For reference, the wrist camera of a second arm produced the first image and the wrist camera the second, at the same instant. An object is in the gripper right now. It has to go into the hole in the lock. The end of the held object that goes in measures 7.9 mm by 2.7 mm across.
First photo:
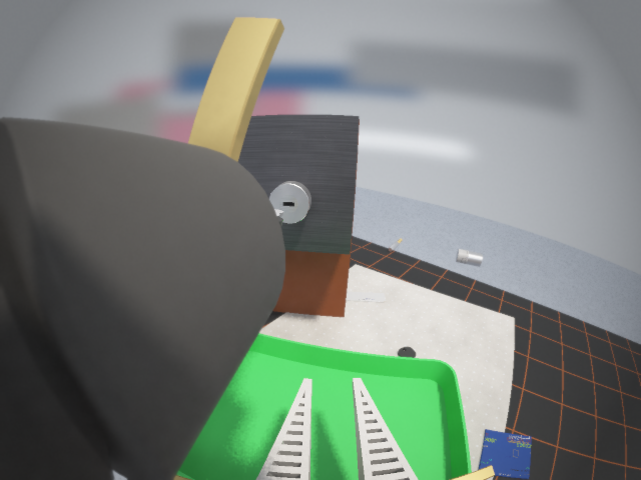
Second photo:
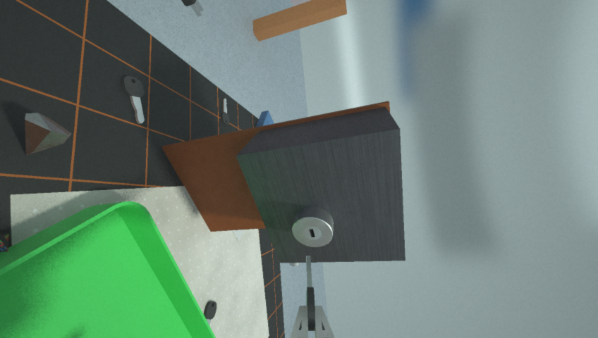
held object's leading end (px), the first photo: (281, 212)
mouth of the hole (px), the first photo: (288, 204)
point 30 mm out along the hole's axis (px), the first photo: (278, 216)
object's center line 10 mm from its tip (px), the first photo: (277, 214)
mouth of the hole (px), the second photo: (312, 233)
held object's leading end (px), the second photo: (308, 257)
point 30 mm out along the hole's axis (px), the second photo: (306, 267)
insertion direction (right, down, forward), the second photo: [0.17, -0.49, 0.85]
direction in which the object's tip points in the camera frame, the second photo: [0.00, -0.45, 0.89]
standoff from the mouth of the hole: 21.9 mm
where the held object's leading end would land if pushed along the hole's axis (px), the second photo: (312, 233)
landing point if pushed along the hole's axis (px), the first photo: (288, 204)
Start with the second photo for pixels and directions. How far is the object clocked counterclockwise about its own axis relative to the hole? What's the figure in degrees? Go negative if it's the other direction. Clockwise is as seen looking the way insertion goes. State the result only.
-14
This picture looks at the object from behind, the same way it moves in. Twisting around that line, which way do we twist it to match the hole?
Counterclockwise.
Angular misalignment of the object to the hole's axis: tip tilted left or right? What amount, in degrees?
left, 9 deg
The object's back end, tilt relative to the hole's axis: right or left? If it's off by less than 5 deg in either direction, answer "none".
right
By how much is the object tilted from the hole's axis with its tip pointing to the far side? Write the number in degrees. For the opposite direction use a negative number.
+4
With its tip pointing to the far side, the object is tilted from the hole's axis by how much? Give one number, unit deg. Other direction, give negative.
+4
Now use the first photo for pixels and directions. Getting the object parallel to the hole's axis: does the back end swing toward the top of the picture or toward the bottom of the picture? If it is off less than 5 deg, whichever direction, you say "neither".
down
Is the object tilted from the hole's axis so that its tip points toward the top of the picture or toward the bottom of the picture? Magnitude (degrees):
down, 10 deg
